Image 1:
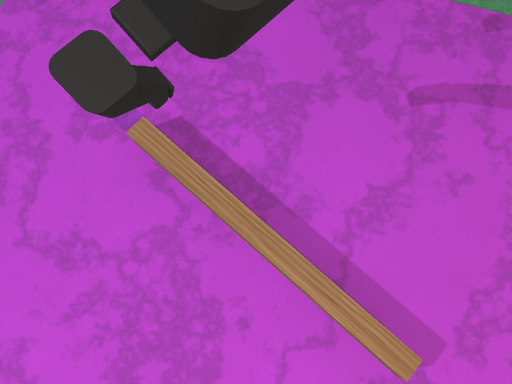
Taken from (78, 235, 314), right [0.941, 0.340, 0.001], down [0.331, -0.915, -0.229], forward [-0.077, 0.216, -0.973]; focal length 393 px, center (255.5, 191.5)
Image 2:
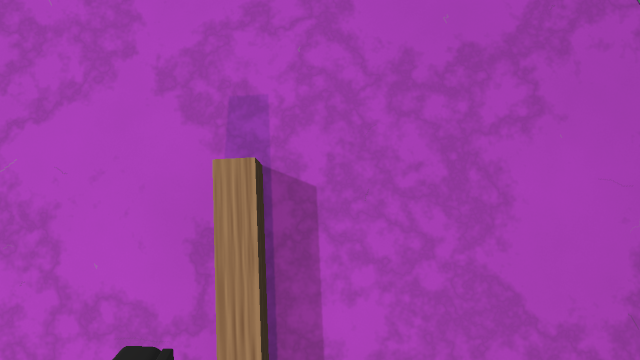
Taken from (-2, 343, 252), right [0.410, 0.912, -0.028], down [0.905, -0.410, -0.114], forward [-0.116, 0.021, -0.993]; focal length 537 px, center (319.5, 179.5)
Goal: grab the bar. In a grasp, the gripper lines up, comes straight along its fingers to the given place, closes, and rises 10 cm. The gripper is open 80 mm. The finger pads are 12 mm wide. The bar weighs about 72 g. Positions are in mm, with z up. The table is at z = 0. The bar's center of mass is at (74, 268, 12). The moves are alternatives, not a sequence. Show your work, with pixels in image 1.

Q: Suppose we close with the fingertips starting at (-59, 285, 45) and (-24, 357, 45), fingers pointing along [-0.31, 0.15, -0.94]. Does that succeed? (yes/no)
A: Open fingertips: (99, 150) and (182, 79)
Their height above the table: 45 mm
Way in: clear.
Between the pads: nothing. They close 21 mm short of it.
Answer: no

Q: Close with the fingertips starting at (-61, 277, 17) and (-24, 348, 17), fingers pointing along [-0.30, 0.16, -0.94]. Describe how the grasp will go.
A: Open fingertips: (106, 170) and (184, 107)
Their height above the table: 17 mm
Way in: clear.
The fingers overlap it by 10 mm from their tips.
Width at the pads: 19 mm
Once gripped, the pads press on it about 5° from head-on.
Weight: about 72 g
Center of mass: (264, 240)
The pads can hold that.
Answer: It's held firmly, and lifts cleanly.

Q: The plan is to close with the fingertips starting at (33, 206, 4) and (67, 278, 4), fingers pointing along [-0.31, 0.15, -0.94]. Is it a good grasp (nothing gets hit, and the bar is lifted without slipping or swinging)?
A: Open fingertips: (185, 300) and (260, 227)
Their height above the table: 4 mm
Way in: a finger hits the bar at (276, 232).
Answer: No.

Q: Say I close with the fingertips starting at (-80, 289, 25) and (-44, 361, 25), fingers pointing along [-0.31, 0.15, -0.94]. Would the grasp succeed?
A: Open fingertips: (87, 146) and (165, 80)
Their height above the table: 25 mm
Way in: clear.
Between the pads: nothing. They close 4 mm to the side of it.
Answer: No
